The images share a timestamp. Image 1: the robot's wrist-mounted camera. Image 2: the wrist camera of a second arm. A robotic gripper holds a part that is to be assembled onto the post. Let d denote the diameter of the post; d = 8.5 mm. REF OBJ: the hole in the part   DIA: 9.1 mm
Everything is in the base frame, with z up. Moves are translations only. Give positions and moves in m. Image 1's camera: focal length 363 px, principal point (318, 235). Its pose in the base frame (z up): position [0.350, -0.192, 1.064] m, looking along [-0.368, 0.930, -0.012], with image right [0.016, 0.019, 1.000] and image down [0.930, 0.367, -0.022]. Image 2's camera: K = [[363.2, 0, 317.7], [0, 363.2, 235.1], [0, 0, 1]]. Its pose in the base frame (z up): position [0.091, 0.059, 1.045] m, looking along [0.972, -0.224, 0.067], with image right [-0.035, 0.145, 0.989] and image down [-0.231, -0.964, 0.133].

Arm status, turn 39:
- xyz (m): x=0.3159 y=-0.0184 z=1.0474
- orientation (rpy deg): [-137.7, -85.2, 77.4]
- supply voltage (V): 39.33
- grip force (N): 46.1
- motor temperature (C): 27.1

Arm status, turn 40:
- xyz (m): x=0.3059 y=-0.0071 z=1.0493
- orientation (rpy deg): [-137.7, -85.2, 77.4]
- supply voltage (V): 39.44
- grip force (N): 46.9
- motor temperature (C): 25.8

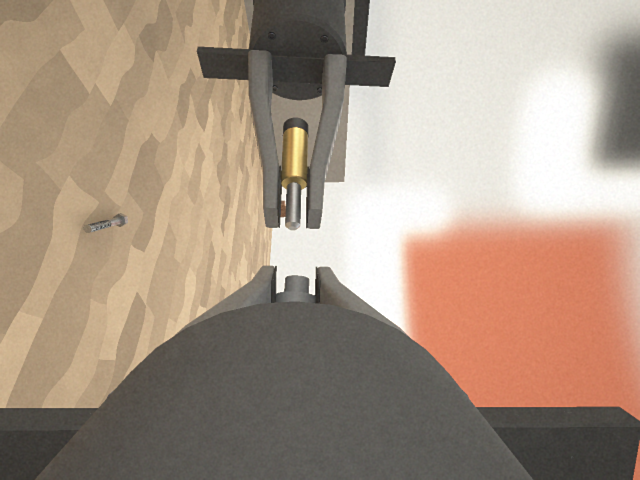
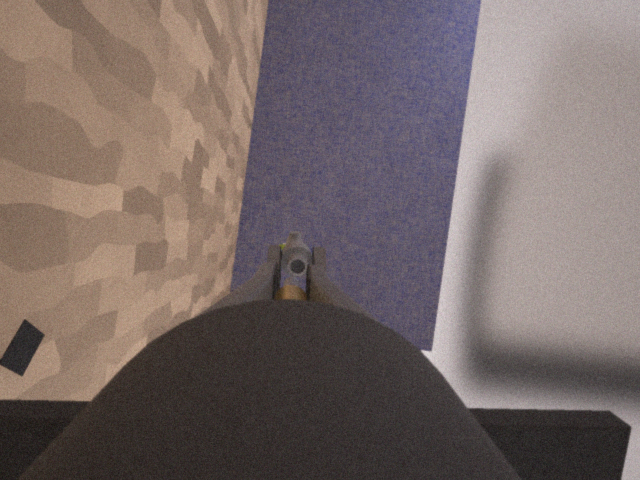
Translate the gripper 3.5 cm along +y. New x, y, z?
x=0.3059 y=0.0279 z=1.0493
